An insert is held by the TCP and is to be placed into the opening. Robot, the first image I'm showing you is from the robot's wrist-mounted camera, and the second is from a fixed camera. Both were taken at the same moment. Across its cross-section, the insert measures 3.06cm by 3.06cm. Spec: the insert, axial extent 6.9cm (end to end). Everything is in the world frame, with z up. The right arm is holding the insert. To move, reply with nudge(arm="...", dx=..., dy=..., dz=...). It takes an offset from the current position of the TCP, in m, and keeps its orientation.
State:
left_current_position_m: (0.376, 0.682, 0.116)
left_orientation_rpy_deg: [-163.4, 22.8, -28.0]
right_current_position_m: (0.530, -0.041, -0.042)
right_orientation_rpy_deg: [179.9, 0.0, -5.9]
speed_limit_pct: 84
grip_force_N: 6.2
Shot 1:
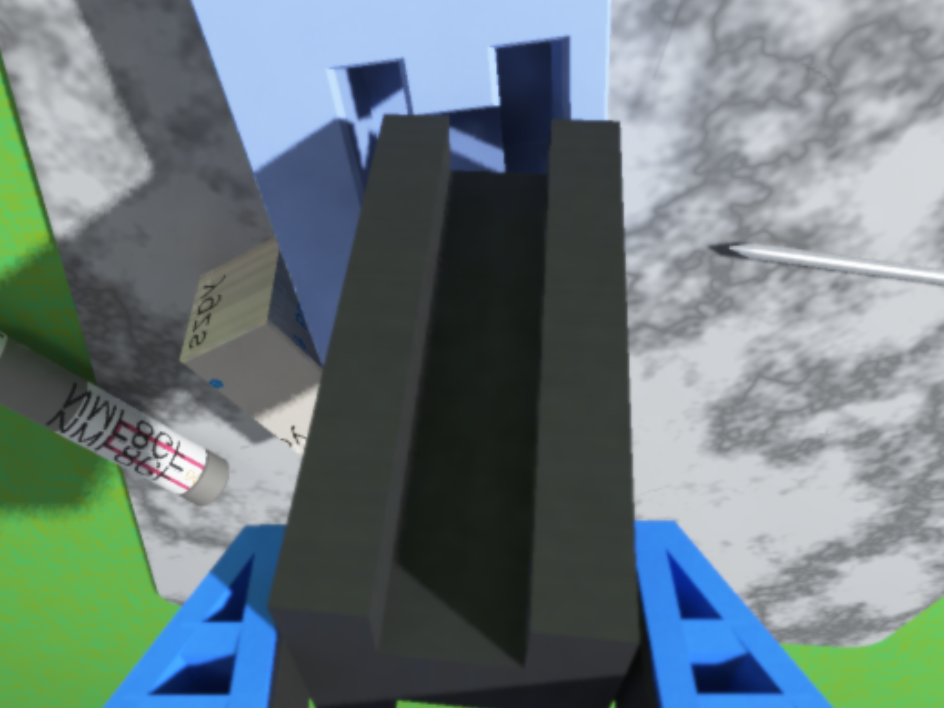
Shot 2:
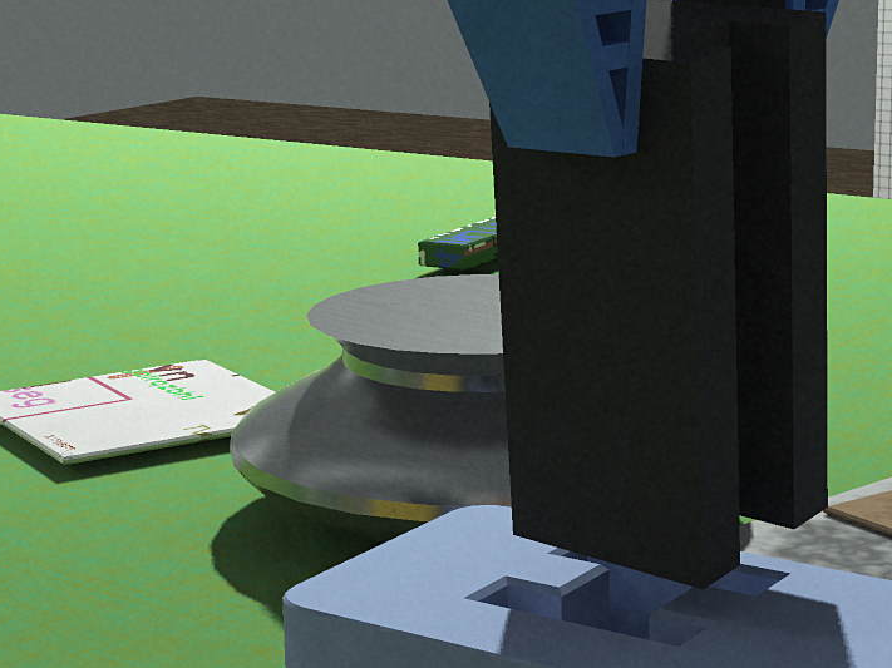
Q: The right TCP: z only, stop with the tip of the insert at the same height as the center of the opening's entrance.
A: nudge(arm="right", dx=0.000, dy=0.000, dz=-0.009)
